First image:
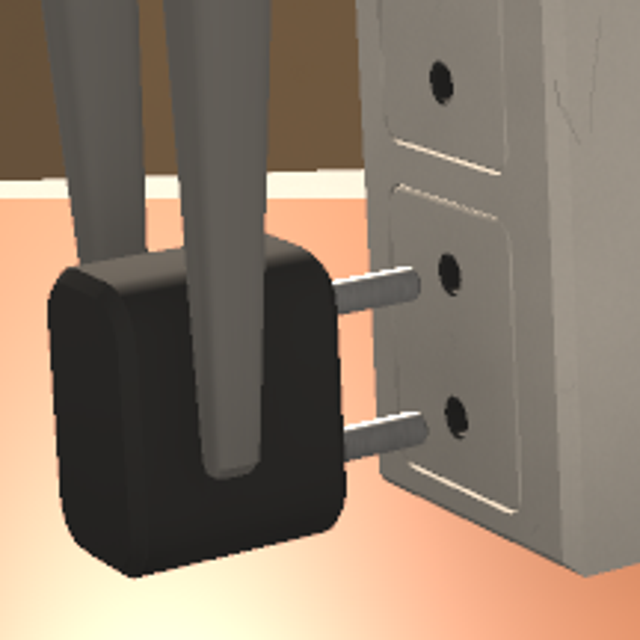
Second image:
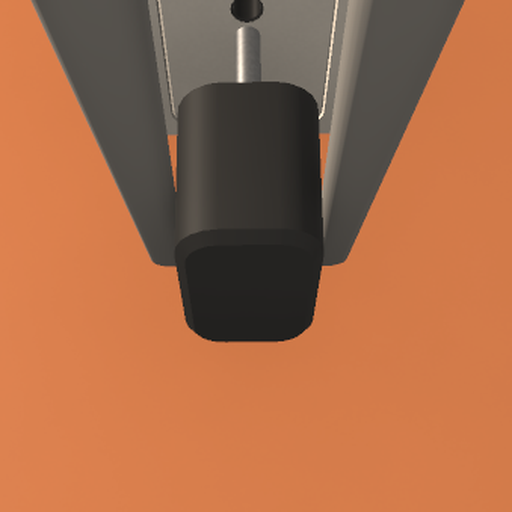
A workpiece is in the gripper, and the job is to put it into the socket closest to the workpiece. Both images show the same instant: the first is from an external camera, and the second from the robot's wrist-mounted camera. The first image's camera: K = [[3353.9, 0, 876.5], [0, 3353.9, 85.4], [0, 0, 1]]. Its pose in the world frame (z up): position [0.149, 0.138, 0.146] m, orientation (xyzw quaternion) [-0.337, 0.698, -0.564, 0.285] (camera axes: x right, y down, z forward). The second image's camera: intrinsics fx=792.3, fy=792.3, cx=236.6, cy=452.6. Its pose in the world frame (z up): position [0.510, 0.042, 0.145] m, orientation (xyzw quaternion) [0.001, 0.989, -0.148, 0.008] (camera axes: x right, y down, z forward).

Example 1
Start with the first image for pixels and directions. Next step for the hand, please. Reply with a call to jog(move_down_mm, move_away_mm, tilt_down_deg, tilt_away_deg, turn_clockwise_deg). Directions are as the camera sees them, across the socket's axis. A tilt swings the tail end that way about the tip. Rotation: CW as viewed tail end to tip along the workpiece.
jog(-0.2, 0.0, 0, 0, 0)
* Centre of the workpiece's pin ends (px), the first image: (417, 355)
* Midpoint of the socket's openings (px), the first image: (453, 346)
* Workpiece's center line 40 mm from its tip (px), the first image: (126, 417)
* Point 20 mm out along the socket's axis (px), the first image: (313, 375)
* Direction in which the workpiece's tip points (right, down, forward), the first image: [0.79, -0.14, 0.60]
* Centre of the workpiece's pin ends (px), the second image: (247, 76)
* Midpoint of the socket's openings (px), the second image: (247, 52)
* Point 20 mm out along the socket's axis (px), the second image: (247, 144)
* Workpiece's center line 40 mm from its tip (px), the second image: (249, 272)
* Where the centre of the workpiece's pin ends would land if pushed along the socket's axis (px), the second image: (247, 52)
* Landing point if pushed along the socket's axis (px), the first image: (453, 347)

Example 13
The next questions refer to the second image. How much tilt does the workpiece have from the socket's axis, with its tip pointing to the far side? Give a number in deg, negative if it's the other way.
0

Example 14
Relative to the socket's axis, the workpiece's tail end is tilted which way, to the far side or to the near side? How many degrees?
0 degrees

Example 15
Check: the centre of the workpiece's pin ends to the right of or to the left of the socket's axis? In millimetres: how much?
0 mm
